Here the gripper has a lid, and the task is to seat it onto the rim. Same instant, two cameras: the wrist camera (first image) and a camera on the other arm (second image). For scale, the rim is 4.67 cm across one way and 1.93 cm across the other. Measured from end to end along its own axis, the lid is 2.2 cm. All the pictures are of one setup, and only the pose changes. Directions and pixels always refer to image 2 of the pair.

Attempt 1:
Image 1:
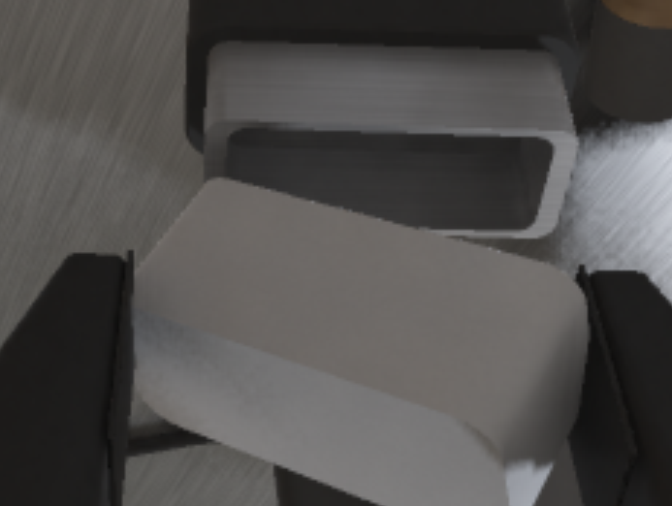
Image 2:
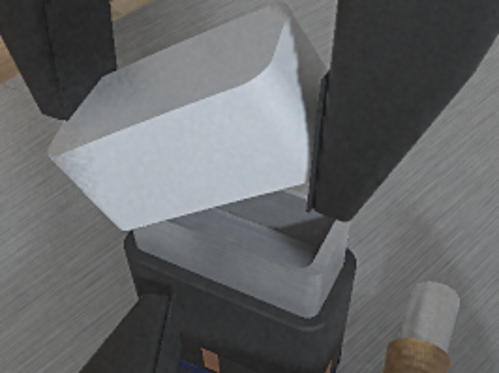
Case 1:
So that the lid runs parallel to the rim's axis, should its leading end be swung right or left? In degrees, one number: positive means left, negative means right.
29
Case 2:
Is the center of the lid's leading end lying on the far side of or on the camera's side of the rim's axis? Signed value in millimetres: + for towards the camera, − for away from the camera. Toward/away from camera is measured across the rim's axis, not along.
1.9

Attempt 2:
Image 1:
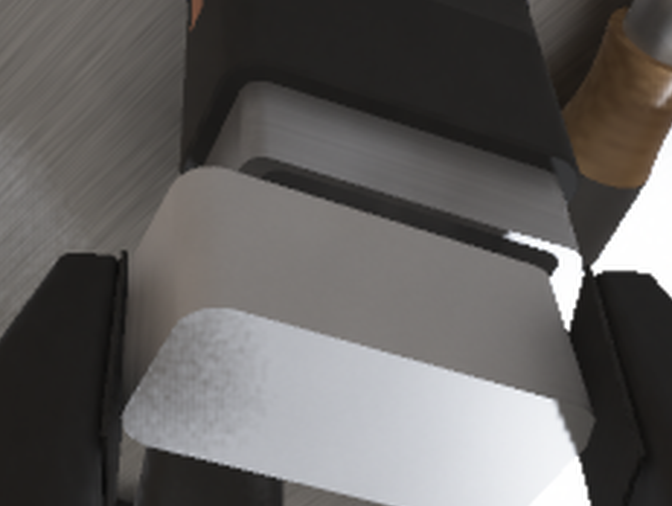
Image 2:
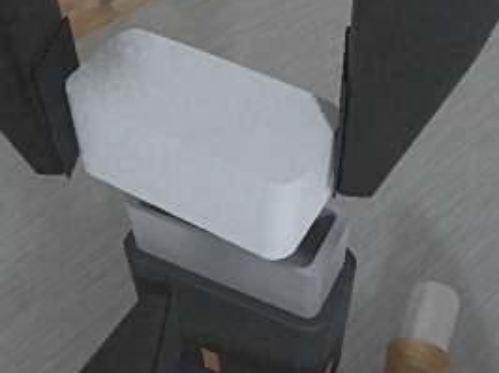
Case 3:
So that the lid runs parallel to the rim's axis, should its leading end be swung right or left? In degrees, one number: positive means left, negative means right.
-2
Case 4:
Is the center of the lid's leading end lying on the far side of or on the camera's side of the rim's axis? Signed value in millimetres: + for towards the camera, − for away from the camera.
-3.5
